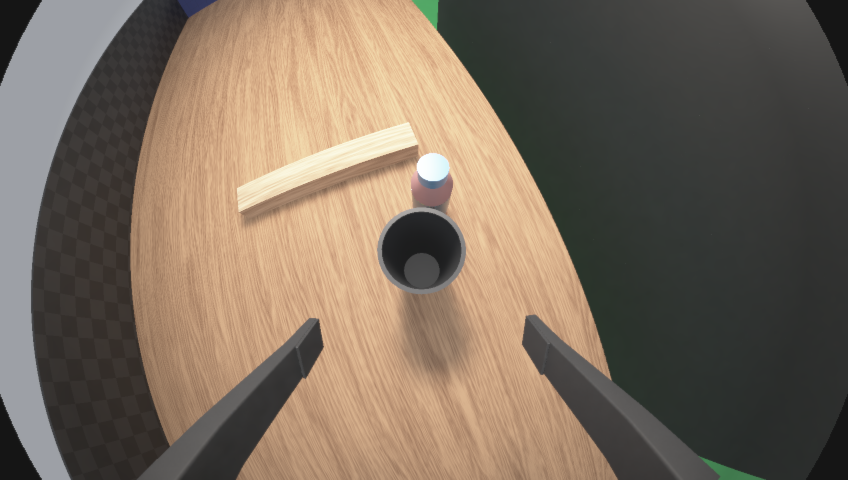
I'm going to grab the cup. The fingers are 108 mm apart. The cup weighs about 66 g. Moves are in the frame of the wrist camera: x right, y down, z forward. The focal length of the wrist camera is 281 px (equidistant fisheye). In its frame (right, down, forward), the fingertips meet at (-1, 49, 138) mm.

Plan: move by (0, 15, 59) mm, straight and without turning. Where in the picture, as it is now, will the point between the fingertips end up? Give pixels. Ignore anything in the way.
(422, 328)

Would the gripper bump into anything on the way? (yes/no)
no

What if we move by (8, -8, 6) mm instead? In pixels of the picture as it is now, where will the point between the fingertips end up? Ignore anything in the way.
(437, 317)

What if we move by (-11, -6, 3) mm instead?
(401, 322)

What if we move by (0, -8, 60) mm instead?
(423, 297)

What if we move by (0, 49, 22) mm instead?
(422, 393)

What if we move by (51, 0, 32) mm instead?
(502, 316)

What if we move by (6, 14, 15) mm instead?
(433, 350)

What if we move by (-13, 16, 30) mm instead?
(402, 343)

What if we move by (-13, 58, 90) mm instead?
(408, 363)
